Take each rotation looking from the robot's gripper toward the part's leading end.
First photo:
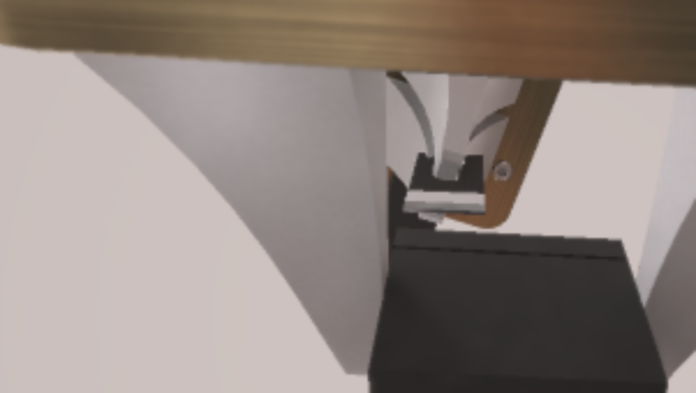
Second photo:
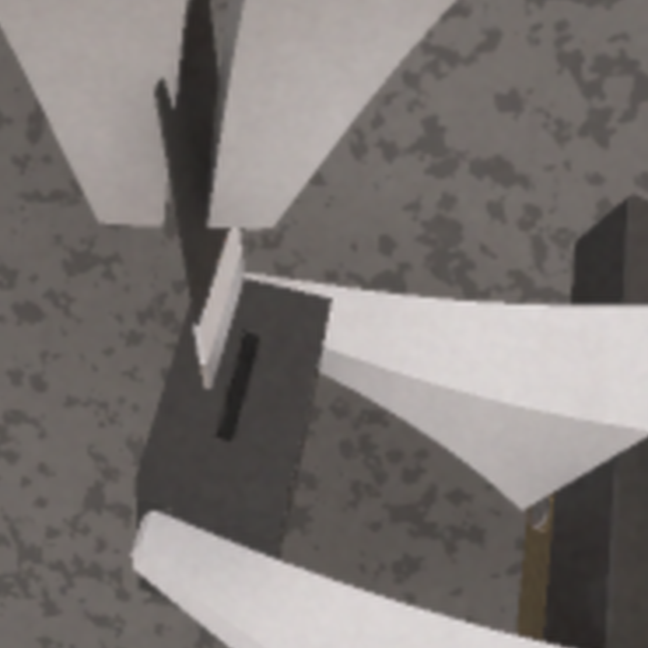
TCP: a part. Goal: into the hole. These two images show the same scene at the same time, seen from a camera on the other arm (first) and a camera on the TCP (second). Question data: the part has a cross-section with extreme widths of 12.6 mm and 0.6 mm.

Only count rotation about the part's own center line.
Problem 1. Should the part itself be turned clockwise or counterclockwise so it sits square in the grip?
Counterclockwise
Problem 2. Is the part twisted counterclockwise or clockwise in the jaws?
Clockwise
